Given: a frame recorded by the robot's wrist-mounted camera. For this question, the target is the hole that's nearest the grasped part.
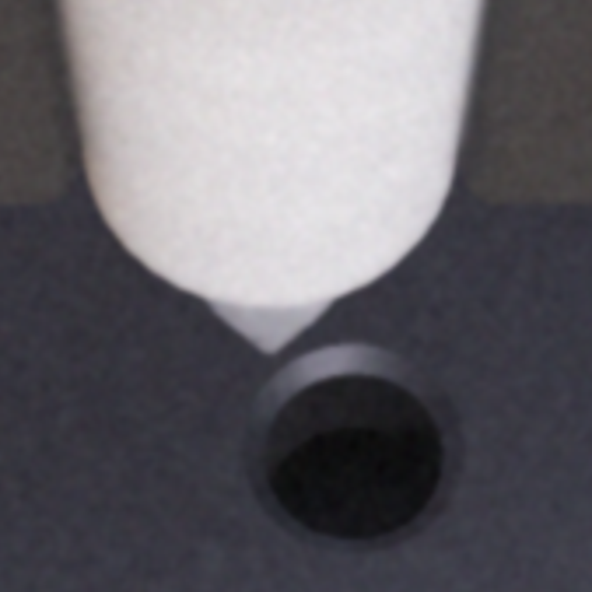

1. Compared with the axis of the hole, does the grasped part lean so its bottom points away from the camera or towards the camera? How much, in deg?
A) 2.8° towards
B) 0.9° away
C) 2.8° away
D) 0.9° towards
C

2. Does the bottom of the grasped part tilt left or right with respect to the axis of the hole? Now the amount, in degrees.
Left, 1.2°

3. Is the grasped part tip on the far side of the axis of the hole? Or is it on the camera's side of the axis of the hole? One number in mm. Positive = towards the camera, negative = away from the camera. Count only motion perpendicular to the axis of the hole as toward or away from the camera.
-1.5

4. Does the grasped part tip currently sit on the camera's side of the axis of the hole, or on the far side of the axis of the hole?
Far side
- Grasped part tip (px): (269, 343)
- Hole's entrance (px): (353, 447)
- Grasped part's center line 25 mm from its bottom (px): (269, 86)
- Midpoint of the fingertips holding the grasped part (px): (269, 121)
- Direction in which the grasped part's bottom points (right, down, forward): [0.00, 0.37, 0.93]
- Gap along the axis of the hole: 8.6 mm
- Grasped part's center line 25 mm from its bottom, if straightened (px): (254, 55)
